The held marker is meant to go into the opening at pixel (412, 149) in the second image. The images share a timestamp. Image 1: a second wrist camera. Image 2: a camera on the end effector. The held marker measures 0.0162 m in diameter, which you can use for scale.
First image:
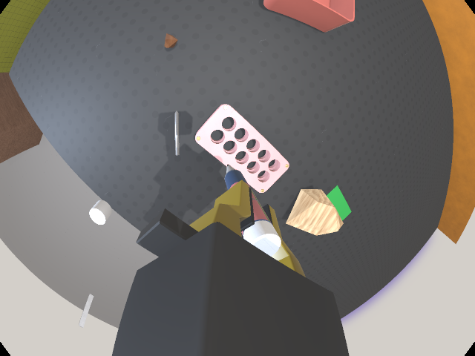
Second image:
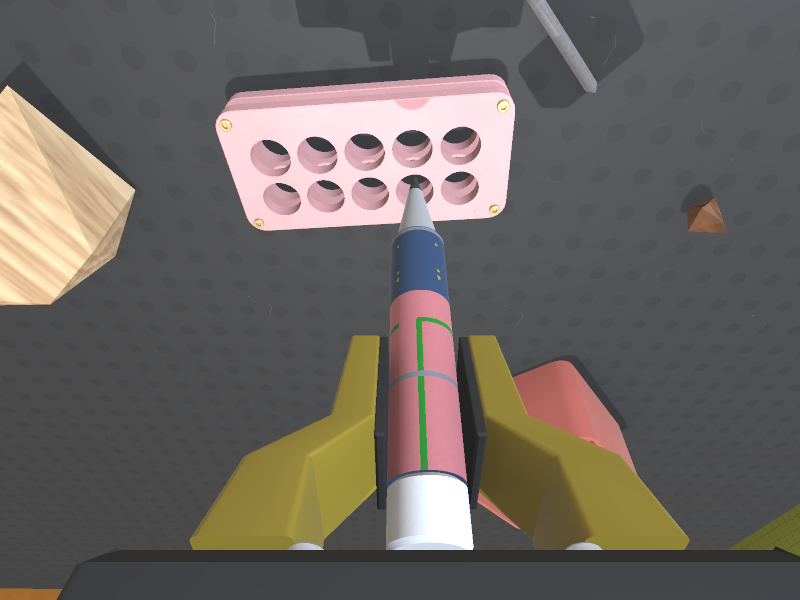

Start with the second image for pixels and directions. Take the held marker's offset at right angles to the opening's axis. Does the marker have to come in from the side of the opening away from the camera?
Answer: No

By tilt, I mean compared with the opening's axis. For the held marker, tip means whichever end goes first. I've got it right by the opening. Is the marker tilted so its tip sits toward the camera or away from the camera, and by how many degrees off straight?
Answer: Tip toward the camera, 3°

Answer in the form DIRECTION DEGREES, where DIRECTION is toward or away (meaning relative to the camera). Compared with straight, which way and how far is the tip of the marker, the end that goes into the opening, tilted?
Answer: toward 3
